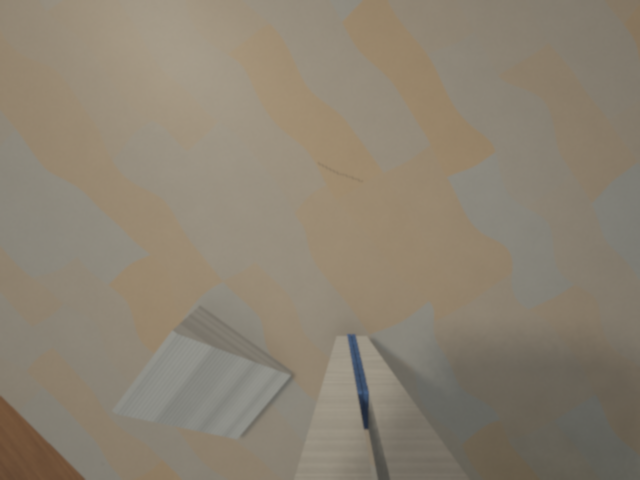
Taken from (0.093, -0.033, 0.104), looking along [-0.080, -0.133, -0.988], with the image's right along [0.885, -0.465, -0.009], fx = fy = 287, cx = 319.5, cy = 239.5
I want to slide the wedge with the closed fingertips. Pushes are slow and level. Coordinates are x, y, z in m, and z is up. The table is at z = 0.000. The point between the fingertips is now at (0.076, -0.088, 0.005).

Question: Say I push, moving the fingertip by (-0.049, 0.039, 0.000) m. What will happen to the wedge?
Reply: It slides, and turns counterclockwise by about 20° (seen from above).

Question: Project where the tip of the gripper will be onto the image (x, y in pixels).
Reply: (184, 318)
